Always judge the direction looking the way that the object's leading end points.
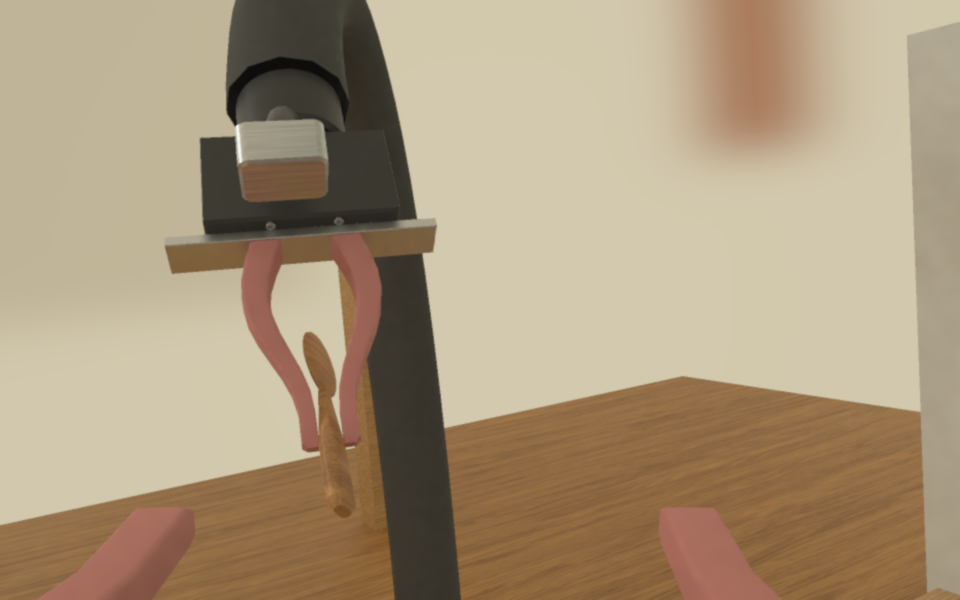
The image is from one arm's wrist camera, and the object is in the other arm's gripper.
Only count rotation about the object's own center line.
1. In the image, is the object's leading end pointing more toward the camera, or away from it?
Toward

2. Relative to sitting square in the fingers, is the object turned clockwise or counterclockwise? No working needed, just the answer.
Clockwise
